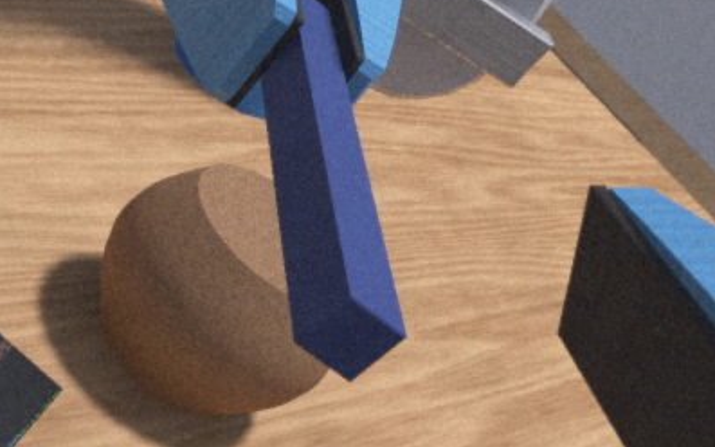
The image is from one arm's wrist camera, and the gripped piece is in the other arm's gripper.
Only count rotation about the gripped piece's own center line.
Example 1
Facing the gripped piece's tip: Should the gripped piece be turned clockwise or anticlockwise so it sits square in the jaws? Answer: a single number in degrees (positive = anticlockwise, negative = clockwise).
6
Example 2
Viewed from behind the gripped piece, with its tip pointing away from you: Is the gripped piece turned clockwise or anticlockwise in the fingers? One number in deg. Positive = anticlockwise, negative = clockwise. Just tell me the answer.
6
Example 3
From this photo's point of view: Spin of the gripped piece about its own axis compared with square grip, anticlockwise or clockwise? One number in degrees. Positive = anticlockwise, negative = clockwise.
-6
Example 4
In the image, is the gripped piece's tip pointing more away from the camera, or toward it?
toward
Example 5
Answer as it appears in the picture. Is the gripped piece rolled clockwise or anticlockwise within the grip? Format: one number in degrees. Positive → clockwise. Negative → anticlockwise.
6
